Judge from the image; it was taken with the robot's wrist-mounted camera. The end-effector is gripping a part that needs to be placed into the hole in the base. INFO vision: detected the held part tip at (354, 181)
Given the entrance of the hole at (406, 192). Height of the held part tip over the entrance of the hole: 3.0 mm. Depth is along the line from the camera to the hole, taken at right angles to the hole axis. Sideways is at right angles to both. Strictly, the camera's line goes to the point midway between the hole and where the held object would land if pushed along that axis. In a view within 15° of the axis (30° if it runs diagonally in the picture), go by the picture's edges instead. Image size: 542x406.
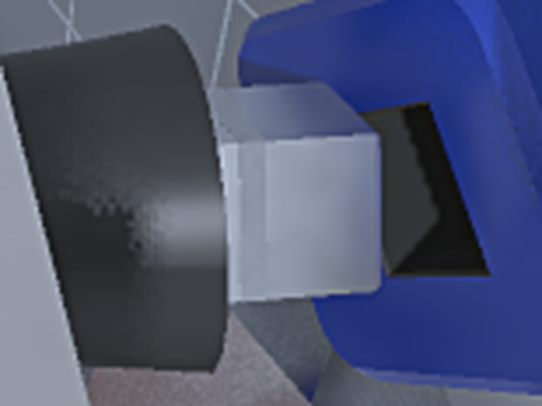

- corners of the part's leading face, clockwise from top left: (329, 86), (380, 136), (381, 284), (330, 222)
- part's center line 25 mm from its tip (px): (64, 202)
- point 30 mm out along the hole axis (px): (102, 308)
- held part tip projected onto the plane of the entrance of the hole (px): (381, 171)
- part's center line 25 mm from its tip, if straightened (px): (103, 275)

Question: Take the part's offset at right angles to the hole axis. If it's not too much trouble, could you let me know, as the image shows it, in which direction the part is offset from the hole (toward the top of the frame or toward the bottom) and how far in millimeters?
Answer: Toward the top of the frame, 2.3 mm

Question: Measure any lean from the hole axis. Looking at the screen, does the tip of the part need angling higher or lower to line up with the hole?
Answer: Higher

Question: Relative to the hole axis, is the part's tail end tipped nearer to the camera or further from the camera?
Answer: further

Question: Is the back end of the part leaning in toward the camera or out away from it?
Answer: away

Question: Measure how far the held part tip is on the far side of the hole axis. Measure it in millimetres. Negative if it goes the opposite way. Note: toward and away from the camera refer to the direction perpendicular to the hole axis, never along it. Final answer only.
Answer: 2.2

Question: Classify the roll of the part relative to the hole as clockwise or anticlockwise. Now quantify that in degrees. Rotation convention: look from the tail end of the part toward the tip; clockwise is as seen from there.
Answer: clockwise, 22°

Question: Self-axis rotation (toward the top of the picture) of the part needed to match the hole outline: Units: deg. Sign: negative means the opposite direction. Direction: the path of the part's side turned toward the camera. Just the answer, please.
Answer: 22

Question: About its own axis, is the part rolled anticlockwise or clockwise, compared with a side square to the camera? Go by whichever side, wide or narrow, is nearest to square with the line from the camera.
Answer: clockwise
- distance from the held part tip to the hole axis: 3.2 mm
